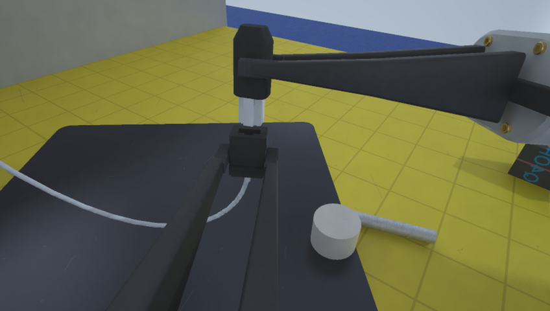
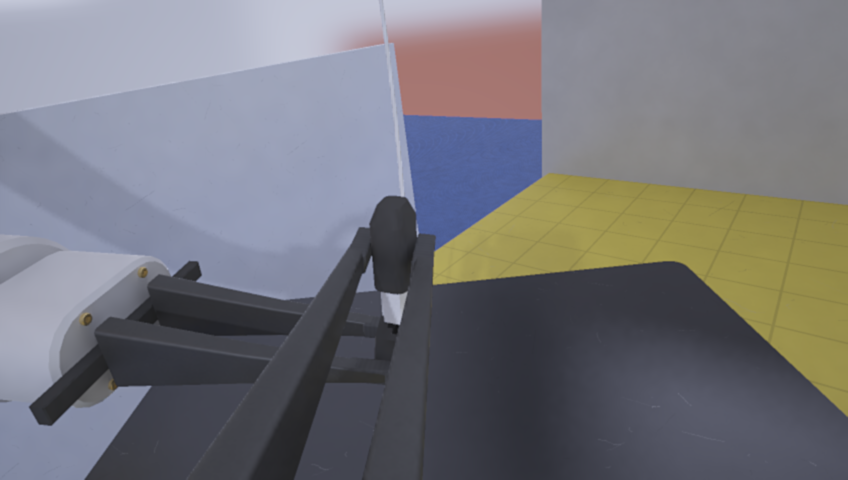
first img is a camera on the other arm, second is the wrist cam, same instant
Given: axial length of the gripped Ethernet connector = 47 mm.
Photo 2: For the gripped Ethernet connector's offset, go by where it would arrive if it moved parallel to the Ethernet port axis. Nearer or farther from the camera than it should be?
nearer
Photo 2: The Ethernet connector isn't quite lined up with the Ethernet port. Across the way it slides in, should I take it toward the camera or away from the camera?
away
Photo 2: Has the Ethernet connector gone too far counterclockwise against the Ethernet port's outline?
No
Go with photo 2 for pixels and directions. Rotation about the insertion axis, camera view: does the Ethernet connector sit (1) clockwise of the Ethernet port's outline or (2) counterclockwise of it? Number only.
1
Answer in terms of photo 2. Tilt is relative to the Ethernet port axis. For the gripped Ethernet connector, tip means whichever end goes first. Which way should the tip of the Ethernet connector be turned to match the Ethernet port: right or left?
Left
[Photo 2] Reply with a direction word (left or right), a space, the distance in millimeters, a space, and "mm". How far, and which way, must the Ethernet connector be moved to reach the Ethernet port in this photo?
right 2 mm
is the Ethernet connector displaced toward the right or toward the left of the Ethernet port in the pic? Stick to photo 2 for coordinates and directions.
toward the left
